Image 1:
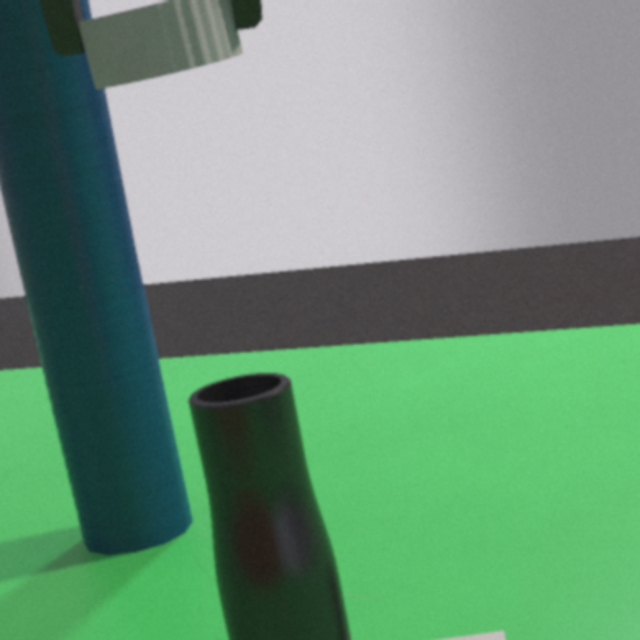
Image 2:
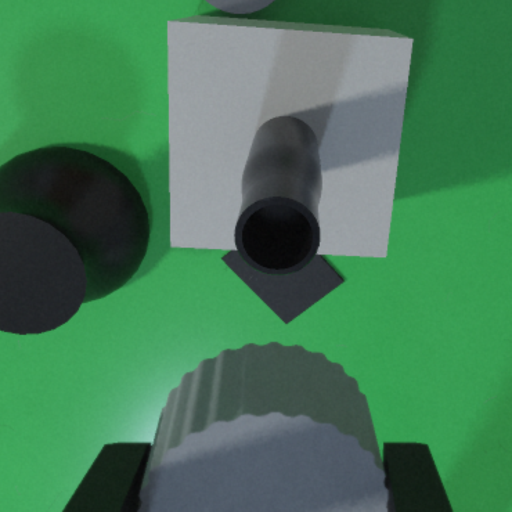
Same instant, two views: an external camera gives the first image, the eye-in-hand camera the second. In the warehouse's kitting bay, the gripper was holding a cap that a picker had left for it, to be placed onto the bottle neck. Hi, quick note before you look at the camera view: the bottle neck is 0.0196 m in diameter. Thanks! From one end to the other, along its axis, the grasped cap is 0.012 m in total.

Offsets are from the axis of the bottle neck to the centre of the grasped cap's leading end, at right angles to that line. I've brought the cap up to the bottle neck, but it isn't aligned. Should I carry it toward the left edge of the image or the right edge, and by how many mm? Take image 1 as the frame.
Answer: The right edge, 0.8 mm

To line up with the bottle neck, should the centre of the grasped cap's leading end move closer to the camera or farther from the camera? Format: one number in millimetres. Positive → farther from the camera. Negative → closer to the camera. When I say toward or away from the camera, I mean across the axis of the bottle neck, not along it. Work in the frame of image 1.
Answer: 0.2

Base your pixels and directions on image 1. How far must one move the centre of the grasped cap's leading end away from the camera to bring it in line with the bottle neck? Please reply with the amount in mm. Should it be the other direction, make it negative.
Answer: 0.2

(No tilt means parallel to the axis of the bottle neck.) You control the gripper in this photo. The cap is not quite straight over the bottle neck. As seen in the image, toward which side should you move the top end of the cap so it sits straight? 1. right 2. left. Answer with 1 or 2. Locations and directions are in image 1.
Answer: 1
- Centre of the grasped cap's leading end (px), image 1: (169, 70)
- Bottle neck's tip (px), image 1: (239, 388)
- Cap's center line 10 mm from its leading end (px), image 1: (155, 13)
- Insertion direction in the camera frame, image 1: [0.17, 0.94, 0.28]
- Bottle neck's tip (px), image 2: (277, 237)
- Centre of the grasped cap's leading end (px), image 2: (266, 432)
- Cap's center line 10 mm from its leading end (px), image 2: (266, 502)
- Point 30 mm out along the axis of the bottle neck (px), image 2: (271, 309)
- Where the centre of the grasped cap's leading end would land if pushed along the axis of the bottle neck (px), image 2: (280, 236)
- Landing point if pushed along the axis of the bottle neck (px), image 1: (235, 389)
